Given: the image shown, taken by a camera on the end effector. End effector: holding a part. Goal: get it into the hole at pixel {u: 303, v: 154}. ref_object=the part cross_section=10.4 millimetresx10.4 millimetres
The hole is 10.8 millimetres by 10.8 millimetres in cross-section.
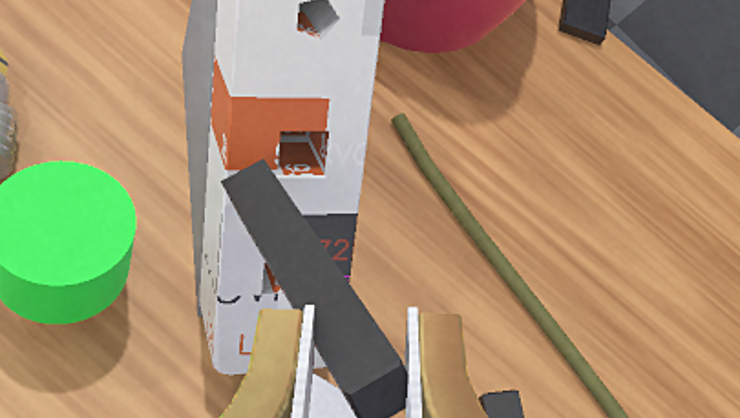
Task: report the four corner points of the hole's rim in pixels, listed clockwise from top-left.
[281, 131], [329, 132], [324, 175], [277, 176]
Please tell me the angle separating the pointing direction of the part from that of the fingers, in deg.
23°
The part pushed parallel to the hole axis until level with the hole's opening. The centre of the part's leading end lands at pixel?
[248, 181]
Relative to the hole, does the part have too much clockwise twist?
No.
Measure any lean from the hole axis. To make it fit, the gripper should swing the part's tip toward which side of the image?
Right
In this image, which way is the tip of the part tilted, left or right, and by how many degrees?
Left, 7 degrees
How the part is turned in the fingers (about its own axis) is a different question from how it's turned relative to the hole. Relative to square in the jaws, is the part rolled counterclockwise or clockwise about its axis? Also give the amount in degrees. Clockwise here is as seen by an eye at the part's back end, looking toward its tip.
counterclockwise, 22°
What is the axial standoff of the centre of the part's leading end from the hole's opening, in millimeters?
2.4 mm
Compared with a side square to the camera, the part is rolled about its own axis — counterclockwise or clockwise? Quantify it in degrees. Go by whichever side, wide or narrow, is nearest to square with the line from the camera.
clockwise, 5°
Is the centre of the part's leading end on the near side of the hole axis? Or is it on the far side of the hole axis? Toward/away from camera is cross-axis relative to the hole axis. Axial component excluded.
far side
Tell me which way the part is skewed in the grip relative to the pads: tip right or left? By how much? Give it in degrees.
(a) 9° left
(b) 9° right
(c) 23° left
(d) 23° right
c
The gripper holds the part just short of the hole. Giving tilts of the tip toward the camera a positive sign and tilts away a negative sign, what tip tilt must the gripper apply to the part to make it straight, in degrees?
-4°
